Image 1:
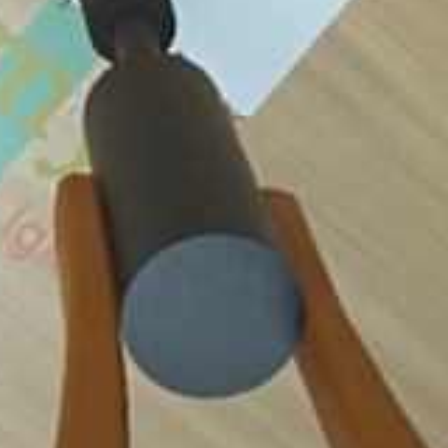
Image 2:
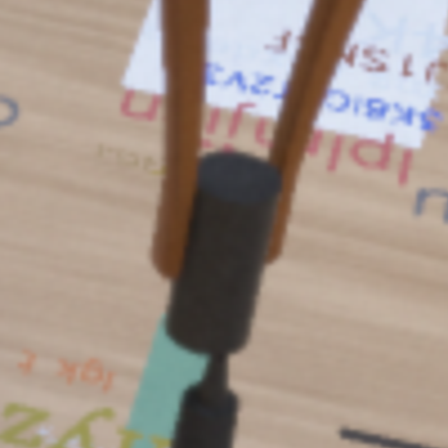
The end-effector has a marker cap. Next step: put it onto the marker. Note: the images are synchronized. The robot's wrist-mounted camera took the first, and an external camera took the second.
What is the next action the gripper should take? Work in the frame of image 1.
Move the marker cap 4.1 mm nearer to the camera. Then push it straight on.
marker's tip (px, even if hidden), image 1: (144, 70)
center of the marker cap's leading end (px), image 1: (152, 116)
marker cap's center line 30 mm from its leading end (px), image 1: (208, 300)
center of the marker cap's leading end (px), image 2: (206, 330)
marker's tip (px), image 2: (219, 354)
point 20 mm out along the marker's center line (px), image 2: (238, 259)
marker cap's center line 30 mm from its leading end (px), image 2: (234, 187)
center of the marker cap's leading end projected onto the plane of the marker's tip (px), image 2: (204, 341)
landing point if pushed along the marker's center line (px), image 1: (149, 104)
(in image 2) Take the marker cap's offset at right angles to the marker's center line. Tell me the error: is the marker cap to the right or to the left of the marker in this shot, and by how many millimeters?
To the left, 3.0 millimeters
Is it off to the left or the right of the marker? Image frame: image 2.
left
